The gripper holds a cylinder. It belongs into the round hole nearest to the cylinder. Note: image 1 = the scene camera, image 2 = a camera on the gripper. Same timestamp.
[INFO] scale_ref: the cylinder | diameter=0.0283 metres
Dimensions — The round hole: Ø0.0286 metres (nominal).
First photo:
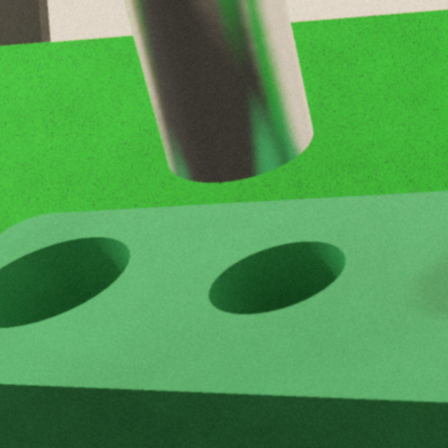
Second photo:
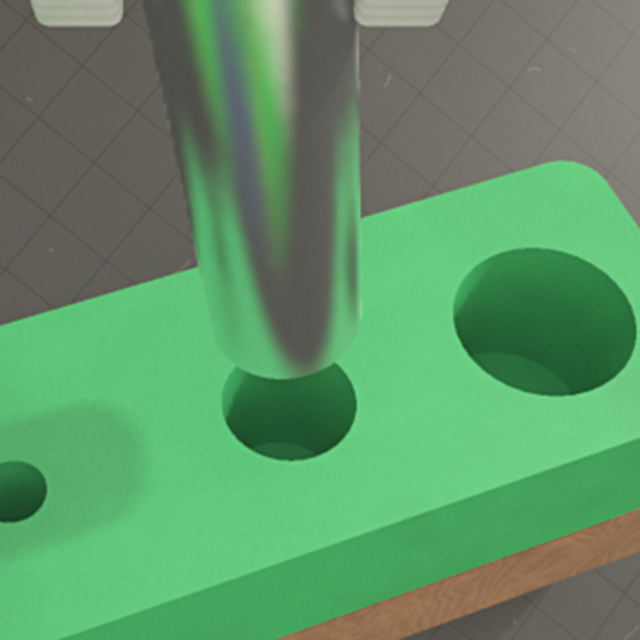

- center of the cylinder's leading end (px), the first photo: [239, 145]
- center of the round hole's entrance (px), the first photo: [276, 276]
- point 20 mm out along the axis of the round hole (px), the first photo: [248, 189]
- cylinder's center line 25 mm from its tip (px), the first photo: [210, 25]
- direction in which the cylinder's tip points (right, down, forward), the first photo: [0.25, 0.83, 0.50]
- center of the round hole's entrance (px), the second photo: [289, 401]
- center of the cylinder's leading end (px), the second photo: [285, 315]
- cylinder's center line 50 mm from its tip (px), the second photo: [263, 112]
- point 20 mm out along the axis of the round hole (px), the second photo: [294, 346]
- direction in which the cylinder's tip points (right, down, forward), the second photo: [0.12, 0.45, 0.88]
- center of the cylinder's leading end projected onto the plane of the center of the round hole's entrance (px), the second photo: [278, 400]
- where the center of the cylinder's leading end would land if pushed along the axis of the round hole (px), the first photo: [282, 279]
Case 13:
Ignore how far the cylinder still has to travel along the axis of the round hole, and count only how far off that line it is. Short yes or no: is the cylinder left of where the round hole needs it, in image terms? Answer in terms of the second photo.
Yes
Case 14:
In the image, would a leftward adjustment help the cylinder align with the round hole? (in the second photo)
No
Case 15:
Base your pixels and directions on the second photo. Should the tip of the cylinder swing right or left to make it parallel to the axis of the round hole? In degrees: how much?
left, 6.7°
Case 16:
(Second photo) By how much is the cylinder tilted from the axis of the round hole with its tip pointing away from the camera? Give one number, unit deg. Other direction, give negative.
0.8
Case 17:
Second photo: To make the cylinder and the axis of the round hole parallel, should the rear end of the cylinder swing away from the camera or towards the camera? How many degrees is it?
away, 0.8°
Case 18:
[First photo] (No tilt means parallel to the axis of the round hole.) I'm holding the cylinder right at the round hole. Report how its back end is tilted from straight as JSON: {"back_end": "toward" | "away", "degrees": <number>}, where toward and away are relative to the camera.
{"back_end": "toward", "degrees": 5.5}
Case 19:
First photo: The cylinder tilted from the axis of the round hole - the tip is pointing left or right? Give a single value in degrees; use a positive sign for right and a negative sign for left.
-3.9
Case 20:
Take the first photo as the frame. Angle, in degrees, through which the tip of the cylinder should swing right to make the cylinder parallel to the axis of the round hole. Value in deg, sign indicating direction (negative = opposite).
3.9
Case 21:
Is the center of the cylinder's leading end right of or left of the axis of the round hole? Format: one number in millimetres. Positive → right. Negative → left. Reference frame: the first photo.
1.1
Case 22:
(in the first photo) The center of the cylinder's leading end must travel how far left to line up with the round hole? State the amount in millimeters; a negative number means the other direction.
1.1
